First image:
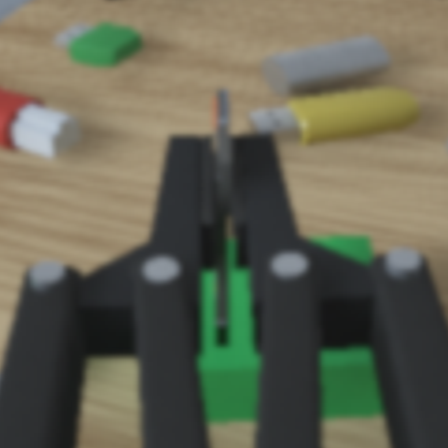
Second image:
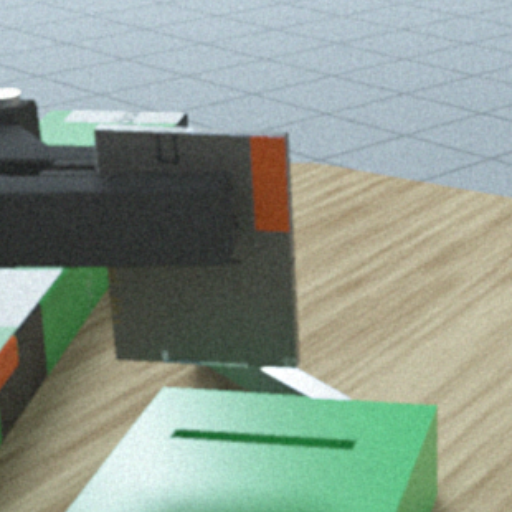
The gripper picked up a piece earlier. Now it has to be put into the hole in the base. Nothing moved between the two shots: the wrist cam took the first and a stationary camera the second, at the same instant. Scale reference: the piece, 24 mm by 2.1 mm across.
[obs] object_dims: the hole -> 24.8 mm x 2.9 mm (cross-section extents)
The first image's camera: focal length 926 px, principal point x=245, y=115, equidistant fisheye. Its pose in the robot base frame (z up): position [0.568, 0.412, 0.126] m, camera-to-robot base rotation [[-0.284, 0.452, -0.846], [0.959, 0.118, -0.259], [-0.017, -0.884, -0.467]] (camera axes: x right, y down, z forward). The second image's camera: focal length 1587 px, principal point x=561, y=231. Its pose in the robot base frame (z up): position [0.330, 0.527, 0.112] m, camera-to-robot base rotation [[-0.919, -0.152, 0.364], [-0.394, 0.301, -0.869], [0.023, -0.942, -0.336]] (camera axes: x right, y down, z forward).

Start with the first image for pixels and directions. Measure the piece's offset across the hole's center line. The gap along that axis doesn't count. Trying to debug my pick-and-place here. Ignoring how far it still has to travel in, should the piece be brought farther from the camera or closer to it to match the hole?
Farther
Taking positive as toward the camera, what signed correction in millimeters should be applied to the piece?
-7 mm
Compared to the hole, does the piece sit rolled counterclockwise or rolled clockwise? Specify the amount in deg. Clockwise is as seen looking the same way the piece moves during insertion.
1° counterclockwise
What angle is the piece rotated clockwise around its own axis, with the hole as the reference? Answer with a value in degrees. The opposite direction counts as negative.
-1
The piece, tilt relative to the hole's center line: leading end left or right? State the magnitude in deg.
3° left
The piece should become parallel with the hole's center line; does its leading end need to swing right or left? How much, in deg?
3° right
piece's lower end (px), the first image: x=220, y=281
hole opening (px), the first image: x=221, y=303
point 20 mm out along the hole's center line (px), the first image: x=218, y=216
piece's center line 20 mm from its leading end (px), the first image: x=221, y=186
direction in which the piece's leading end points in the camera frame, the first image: [-0.03, 0.88, 0.47]
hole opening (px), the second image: x=263, y=439
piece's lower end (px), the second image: x=208, y=362
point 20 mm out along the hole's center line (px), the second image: x=256, y=299
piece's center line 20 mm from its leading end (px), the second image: x=197, y=220
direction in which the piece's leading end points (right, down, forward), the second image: [-0.02, 0.93, 0.38]
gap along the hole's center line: 1.1 cm
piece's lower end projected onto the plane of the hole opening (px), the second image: x=212, y=435
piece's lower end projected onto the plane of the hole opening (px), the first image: x=222, y=327
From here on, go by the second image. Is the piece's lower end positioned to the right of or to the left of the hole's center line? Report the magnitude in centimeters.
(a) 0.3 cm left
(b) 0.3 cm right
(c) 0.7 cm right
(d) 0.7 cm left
d
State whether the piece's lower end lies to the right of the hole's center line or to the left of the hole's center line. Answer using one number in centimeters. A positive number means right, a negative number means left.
-0.7
